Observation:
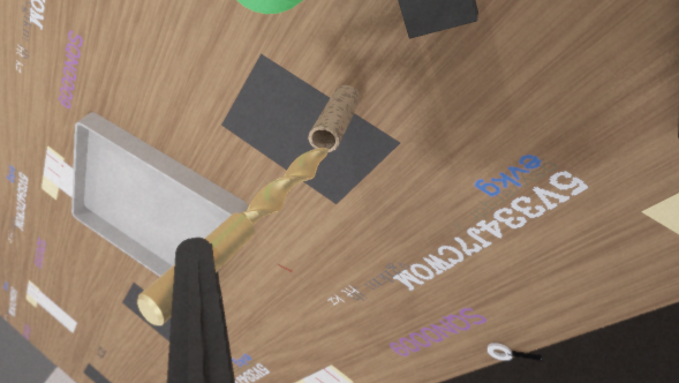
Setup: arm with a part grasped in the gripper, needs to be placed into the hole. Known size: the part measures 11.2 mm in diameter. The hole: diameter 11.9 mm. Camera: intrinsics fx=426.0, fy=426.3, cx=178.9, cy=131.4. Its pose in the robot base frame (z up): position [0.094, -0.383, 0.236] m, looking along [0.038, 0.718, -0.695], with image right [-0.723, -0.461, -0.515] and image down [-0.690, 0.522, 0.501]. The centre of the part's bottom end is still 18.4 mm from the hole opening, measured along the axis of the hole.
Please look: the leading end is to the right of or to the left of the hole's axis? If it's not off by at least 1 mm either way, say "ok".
right
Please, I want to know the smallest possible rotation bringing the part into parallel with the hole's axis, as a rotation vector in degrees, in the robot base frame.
[4, -11, 0]
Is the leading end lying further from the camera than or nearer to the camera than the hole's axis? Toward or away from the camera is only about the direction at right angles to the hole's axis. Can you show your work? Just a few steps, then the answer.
Leading end at [319, 154], hole at [323, 140]
Gap along the axis ≈ 18.4 mm
Pushed straight in, it lands at [330, 134]
Its miss has a component of 7.7 px nearer to the camera
Scale that way ≈ 1.64 px/mm
Offset = 7.7 / 1.64 = 4.7 mm
Final answer: nearer
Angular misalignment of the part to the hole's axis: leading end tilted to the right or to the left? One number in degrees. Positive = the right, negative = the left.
12
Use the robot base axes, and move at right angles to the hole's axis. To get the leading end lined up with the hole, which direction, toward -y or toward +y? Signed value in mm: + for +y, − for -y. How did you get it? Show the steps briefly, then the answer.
Move to the right ≈ -1.8 mm, along [-0.93, -0.36, 0.00]
Move further from the camera ≈ 4.7 mm, along [-0.36, 0.93, 0.00]
y: -1.8 × -0.36 + 4.7 × 0.93 = 5.0 mm
Final answer: 5.0
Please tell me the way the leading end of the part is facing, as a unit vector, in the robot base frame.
[-0.19, -0.07, -0.98]
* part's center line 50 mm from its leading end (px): [261, 208]
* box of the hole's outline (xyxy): [311, 129, 335, 149]
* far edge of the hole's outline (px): [318, 148]
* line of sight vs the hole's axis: 35°
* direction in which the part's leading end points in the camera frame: [0.67, -0.39, 0.63]
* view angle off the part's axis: 38°
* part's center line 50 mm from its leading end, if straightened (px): [282, 223]
